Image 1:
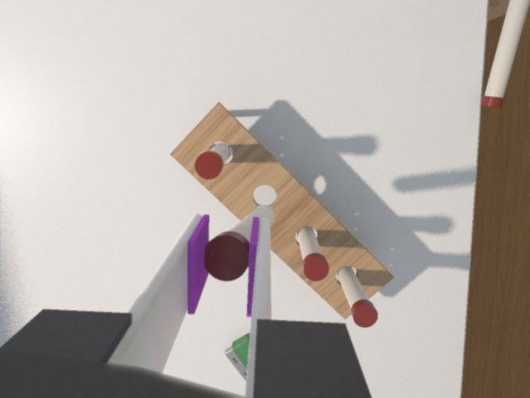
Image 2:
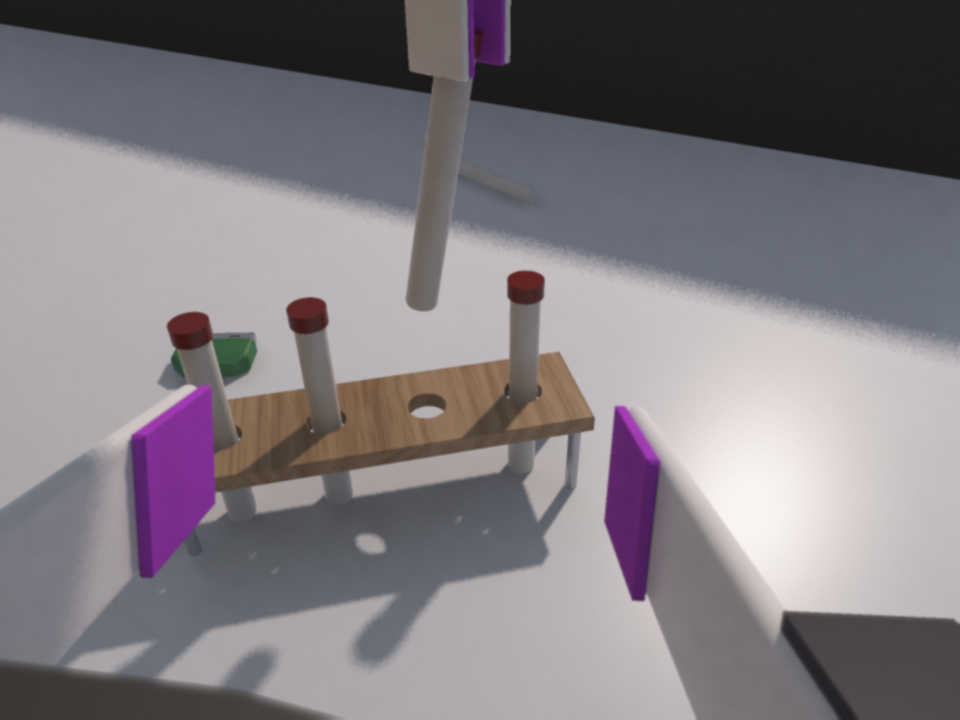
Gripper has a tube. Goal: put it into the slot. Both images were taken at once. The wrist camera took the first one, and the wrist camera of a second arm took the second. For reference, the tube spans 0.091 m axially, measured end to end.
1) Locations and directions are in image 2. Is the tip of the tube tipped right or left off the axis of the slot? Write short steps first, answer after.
Tip at [421, 303]
50 mm back along its center line: [440, 167]
If it were straight, that would be at [411, 166]
The difference has a component of 28.8 px right
At about 3.22 px/mm, that's 28.8 / 3.22 = 8.9 mm
Its rear end leans asin(8.9 / 50) = 10° that way, so its tip points left
So: Left

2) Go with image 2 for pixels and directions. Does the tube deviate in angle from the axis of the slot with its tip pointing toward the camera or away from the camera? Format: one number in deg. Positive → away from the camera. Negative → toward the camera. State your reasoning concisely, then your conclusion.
If it were straight, the tube would be seen about 58° from end-on
It's seen about 59° from end-on
Its rear end leans 59 - 58 = 1° away from the camera, so its tip points toward the camera
So: -1

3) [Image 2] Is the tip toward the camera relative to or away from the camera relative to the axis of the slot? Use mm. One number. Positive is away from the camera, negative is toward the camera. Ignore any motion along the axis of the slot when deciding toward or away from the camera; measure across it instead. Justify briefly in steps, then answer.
Image 2: tip at [421, 303], slot at [426, 405]
Image 1: tip at [264, 215], slot at [264, 196]
Let g be the gap along the axis, d the offset away from image 2's camera, and s the offset to the right in image 2
s ≈ 0.5 mm
In image 2 it looks 35.6 mm out along the axis: 0.77 g + 0.64 d = 35.6
In image 1 it looks 0.2 mm across the axis (right is positive): -0.76 d - 0.65 s = 0.2
Solving: g = 46.8 mm, d = -0.7 mm
So: -0.7
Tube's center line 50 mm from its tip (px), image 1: [248, 232]
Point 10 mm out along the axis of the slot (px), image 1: [264, 200]
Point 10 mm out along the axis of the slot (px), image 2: [425, 385]
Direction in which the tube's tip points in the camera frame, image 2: [-0.16, 0.81, 0.57]
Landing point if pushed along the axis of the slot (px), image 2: [428, 406]
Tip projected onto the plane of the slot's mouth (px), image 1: [265, 195]
